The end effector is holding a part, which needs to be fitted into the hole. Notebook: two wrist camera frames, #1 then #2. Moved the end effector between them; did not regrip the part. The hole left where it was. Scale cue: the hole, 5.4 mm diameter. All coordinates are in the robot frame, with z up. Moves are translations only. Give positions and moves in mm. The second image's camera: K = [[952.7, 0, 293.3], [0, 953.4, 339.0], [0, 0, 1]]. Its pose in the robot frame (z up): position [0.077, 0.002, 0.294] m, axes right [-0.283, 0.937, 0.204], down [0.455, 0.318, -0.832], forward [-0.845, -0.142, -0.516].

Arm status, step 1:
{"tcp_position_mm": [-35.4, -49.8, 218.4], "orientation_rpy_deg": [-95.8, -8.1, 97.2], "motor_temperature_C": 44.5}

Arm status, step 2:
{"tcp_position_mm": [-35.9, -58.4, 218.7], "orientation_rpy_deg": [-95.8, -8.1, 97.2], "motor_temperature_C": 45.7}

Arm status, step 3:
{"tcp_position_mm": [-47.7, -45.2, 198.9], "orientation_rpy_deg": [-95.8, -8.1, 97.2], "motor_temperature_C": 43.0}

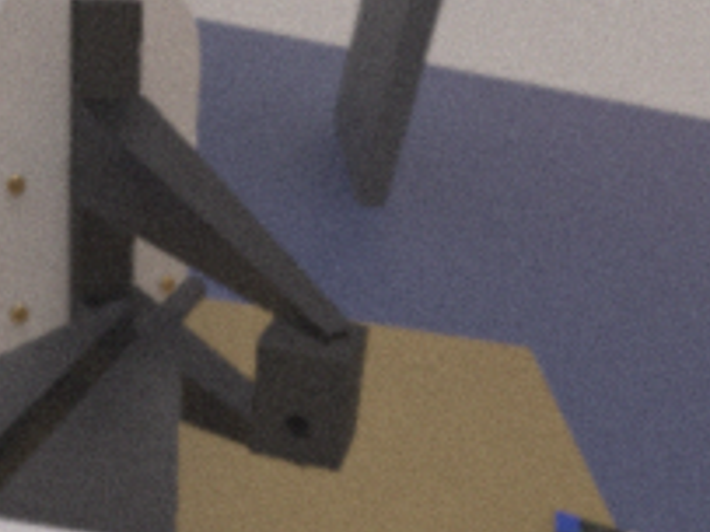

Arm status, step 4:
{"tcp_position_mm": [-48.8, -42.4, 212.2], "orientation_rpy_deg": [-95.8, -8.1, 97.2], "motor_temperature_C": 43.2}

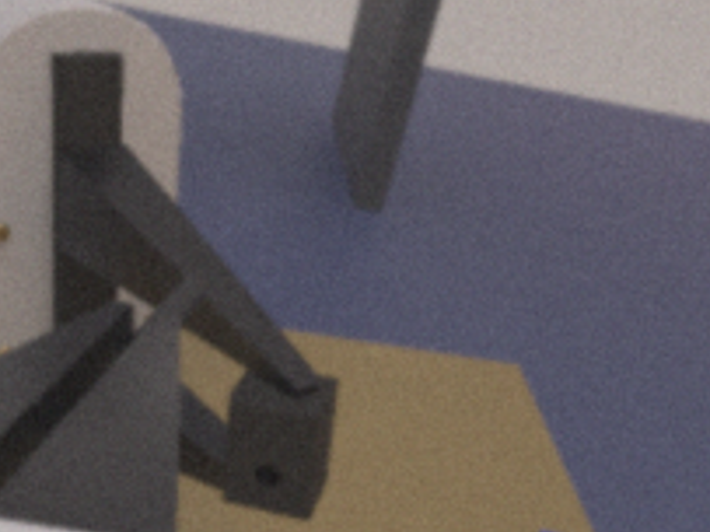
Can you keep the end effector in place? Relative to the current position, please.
[0.0, 0.0, 0.0]
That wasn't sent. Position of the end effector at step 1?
[-35.4, -49.8, 218.4]
